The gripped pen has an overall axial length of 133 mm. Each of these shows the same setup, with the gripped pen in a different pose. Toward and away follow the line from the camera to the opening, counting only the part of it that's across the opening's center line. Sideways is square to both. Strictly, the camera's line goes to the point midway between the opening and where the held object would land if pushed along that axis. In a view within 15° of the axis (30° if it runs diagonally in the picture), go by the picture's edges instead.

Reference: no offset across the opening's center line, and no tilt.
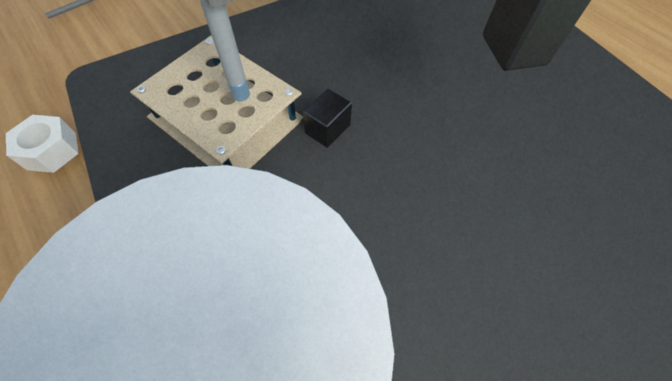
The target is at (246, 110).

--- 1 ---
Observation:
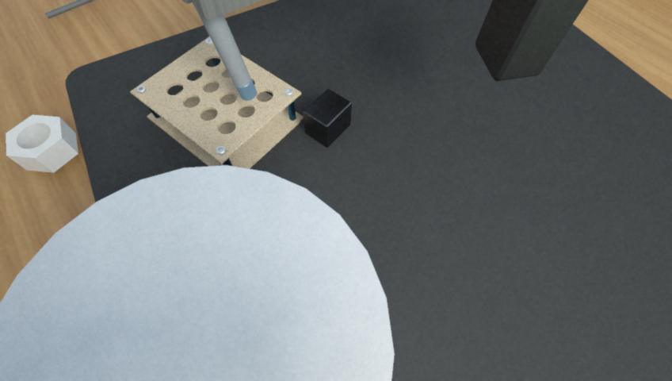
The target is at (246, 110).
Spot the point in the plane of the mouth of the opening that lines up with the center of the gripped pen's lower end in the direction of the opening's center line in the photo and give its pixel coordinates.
(252, 106)
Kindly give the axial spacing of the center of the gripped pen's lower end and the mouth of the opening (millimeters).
10.2 mm

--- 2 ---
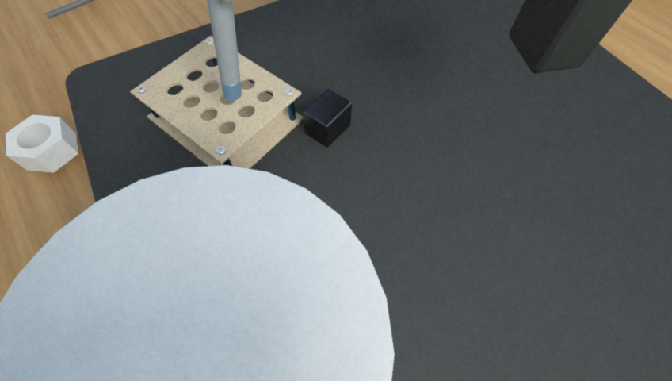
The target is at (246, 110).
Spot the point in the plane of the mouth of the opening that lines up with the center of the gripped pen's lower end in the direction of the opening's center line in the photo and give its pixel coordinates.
(241, 120)
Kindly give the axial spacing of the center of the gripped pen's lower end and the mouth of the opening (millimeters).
21.7 mm

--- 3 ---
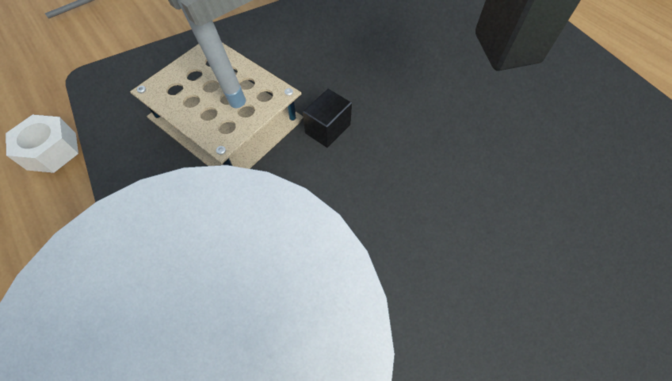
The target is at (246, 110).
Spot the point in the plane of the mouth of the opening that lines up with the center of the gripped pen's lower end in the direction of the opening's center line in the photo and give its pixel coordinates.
(241, 111)
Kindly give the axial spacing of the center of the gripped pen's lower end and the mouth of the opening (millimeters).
8.1 mm

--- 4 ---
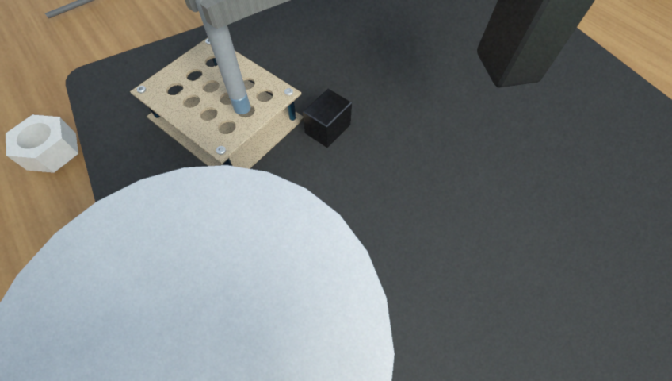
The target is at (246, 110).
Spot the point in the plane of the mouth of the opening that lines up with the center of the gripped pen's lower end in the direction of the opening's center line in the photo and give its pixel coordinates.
(244, 114)
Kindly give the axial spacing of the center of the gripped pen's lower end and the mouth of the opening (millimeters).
5.1 mm

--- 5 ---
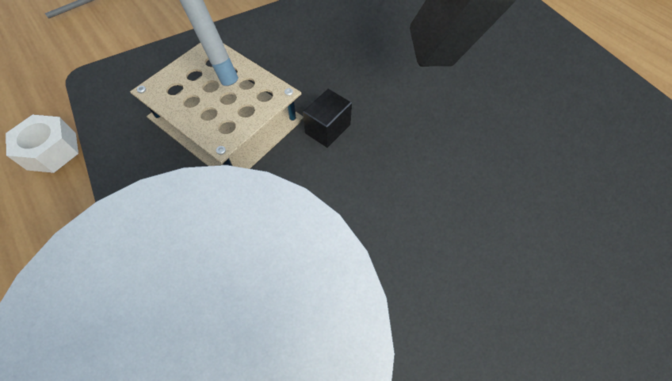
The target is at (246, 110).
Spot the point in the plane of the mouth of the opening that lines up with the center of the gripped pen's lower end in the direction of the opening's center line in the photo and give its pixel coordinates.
(240, 111)
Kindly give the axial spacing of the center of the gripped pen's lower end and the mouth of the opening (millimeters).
23.8 mm

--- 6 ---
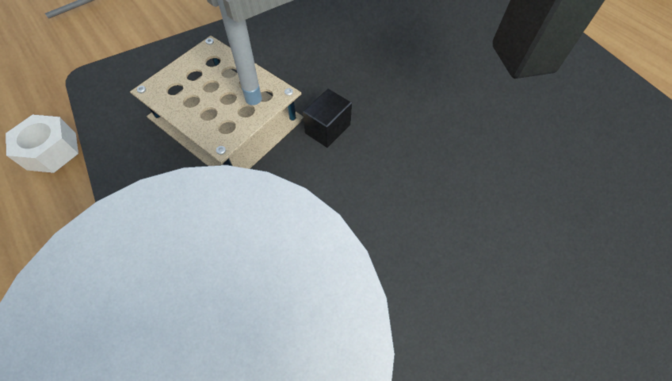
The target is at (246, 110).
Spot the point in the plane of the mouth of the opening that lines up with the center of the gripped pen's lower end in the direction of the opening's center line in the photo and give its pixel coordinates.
(255, 104)
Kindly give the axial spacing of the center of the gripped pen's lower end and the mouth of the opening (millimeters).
4.5 mm

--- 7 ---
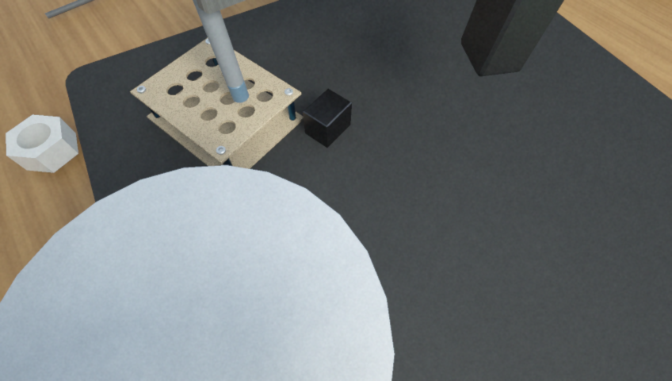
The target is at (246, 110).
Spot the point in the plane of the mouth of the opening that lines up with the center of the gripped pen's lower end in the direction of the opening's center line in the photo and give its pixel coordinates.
(243, 104)
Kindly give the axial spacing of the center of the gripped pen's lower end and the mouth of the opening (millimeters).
5.5 mm
